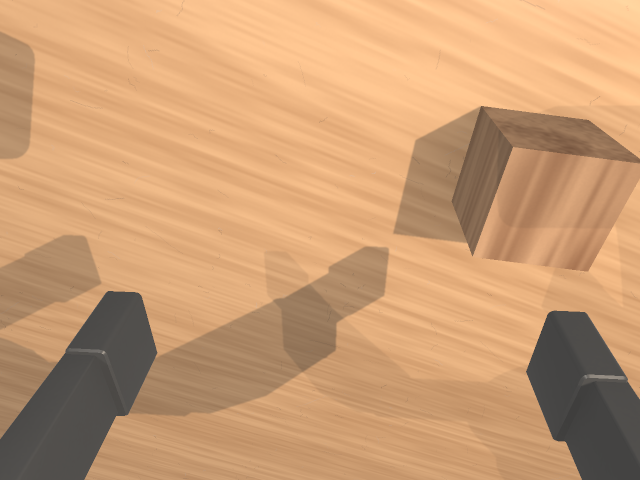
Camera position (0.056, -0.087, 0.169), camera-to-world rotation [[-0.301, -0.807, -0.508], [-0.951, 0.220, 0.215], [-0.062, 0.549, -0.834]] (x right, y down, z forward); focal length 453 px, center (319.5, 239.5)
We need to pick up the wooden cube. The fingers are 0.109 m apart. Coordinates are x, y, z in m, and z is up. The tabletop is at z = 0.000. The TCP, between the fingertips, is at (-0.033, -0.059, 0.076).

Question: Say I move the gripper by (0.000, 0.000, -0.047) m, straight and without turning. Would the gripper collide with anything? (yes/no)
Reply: yes

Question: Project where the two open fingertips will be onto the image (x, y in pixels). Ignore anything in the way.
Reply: (196, 237) and (492, 248)

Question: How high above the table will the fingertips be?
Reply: 0.030 m

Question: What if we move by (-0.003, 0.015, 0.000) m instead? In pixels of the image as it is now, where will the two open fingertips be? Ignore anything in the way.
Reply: (111, 341) and (480, 360)

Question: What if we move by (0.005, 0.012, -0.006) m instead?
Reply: (115, 306) and (483, 323)

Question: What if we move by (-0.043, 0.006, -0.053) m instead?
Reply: (232, 310) and (485, 322)

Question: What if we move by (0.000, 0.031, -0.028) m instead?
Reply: (103, 284) and (412, 298)

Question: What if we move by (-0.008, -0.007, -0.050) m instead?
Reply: (226, 245) and (512, 256)

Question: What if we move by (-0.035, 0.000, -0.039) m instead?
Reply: (229, 316) and (507, 329)

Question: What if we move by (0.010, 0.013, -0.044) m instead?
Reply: (150, 227) and (452, 238)
